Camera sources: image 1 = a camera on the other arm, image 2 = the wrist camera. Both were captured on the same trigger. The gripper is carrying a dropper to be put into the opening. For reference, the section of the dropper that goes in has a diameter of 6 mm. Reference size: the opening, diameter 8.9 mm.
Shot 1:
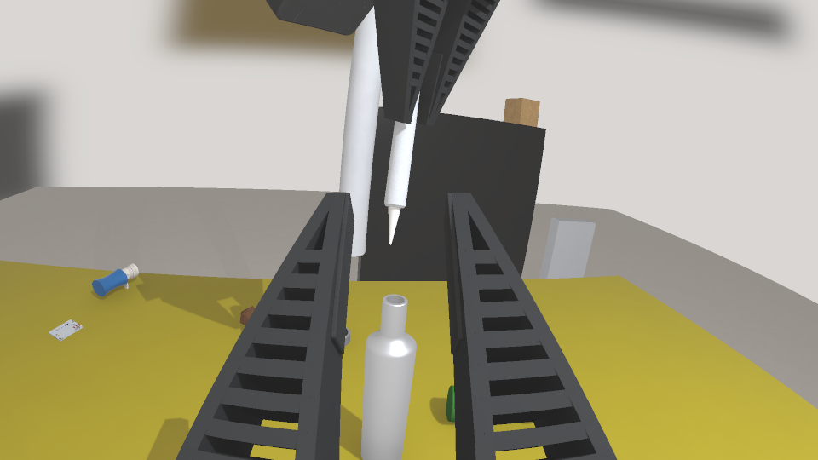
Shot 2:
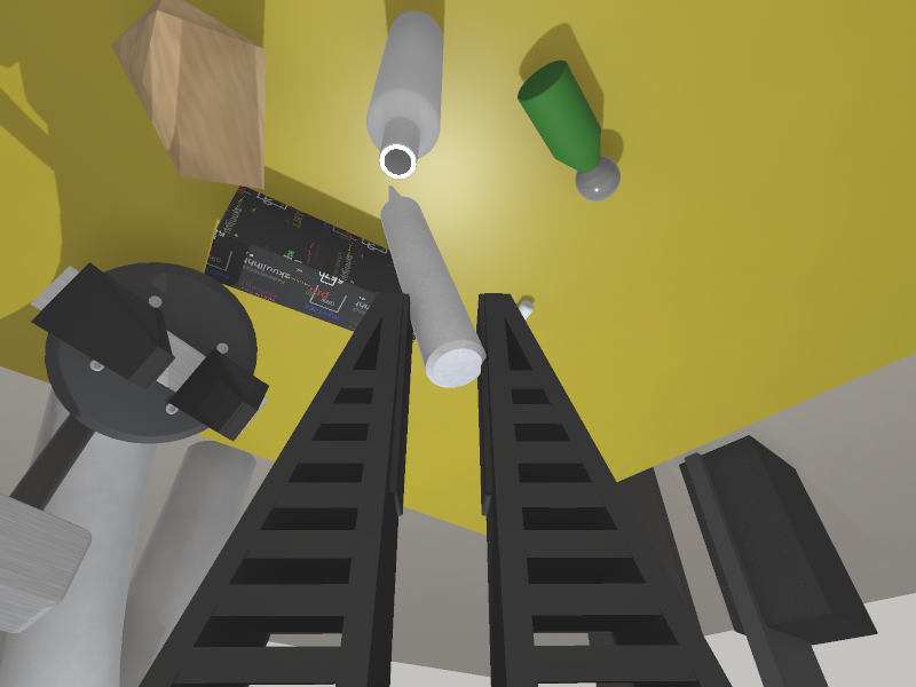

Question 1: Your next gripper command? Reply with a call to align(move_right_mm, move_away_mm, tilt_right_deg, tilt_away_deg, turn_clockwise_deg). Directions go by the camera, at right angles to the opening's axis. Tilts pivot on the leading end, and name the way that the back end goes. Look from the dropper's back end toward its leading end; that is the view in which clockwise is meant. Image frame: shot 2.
align(1.0, 6.4, -11, 11, 0)
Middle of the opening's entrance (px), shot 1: x=395, y=299
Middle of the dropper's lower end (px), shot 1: x=390, y=244
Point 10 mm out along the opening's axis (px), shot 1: x=397, y=280
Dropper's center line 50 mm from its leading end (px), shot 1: x=403, y=140
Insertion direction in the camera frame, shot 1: [-0.10, 0.96, 0.28]
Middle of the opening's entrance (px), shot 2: x=397, y=162
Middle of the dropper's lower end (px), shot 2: x=390, y=187
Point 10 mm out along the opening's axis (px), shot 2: x=395, y=178
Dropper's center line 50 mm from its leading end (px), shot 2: x=425, y=281
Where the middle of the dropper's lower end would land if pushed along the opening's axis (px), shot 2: x=397, y=142
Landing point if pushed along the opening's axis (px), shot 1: x=385, y=294
